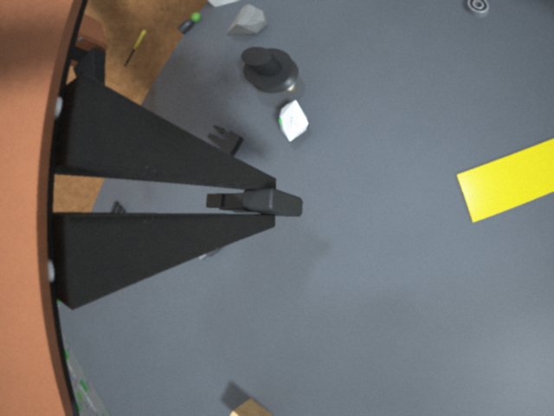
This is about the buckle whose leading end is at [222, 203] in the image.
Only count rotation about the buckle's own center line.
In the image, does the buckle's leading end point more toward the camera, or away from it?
Away
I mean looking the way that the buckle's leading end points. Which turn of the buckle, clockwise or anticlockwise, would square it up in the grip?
Anticlockwise
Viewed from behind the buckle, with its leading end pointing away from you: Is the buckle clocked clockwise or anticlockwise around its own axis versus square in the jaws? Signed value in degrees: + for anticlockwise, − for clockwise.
-6
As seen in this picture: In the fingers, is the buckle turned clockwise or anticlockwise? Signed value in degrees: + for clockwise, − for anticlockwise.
+6
